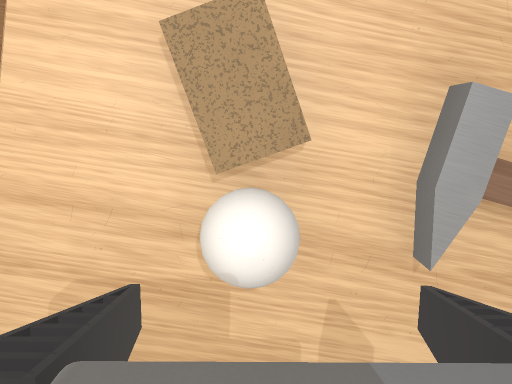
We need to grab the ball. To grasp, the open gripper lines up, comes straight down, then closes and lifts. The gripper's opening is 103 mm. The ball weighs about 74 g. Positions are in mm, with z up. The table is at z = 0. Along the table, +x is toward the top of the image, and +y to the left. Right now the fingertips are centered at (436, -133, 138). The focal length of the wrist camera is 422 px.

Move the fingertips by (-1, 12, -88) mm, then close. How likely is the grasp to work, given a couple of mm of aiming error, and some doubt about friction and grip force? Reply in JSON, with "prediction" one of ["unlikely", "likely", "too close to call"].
{"prediction": "unlikely"}

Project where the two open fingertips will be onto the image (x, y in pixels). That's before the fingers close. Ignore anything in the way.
(160, 242) and (339, 243)

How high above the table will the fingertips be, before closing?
51 mm
